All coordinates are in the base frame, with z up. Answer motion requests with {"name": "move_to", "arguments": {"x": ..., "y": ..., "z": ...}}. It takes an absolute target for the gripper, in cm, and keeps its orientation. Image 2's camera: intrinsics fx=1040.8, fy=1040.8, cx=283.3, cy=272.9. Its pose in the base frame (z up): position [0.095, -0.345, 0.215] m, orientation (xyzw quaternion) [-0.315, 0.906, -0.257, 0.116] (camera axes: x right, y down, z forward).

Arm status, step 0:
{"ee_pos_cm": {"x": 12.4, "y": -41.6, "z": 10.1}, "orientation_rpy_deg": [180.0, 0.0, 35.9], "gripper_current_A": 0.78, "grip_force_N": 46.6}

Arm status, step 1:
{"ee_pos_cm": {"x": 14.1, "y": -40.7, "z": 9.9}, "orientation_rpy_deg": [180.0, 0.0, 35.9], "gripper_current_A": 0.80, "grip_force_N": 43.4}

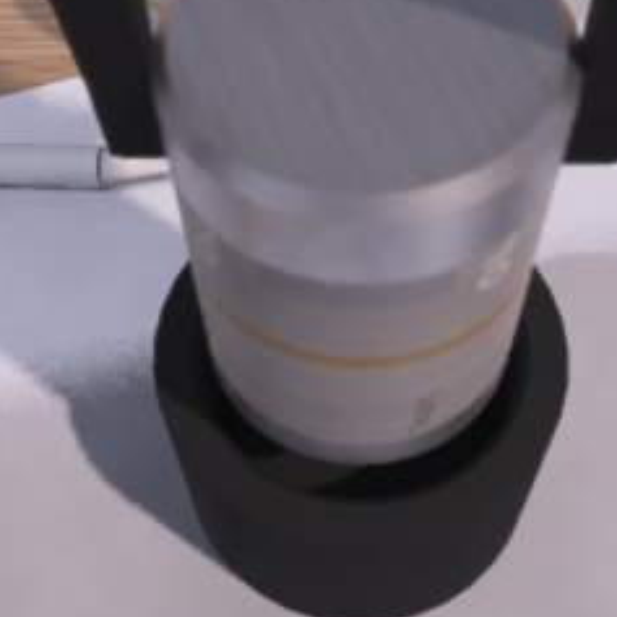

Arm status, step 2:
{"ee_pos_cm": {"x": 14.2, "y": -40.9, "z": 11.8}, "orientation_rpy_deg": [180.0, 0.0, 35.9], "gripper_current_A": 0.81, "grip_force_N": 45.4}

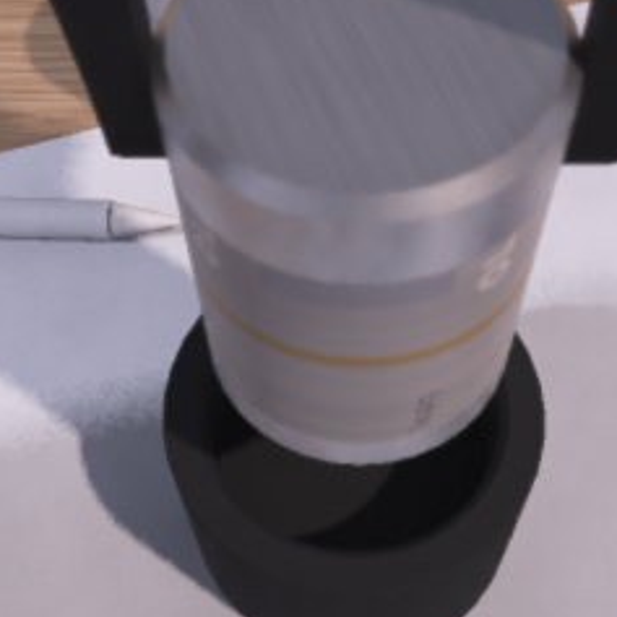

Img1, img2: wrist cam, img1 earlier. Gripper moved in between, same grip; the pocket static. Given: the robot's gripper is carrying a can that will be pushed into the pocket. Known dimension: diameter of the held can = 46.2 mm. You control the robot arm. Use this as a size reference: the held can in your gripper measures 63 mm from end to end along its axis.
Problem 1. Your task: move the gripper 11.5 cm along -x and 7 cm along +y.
{"name": "move_to", "arguments": {"x": 2.7, "y": -33.9, "z": 11.8}}

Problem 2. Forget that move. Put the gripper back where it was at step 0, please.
{"name": "move_to", "arguments": {"x": 12.4, "y": -41.6, "z": 10.1}}
